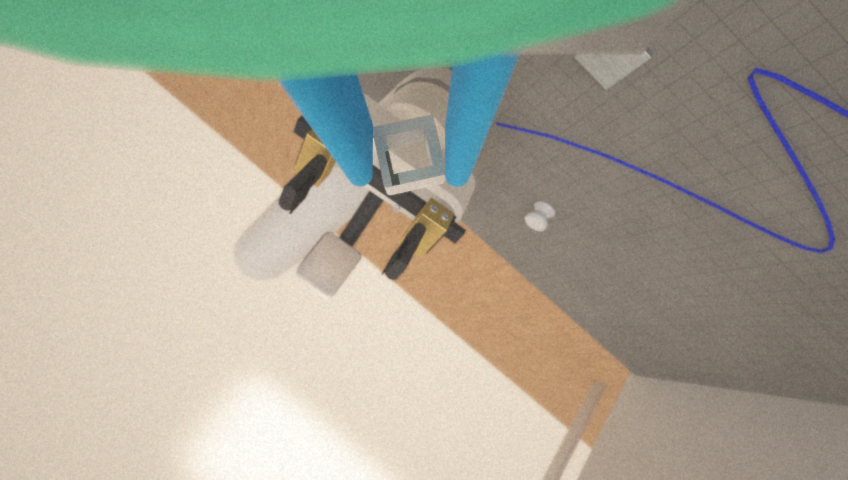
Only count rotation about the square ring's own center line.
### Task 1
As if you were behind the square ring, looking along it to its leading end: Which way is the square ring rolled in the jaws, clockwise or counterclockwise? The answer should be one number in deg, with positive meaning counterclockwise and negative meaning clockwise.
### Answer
13
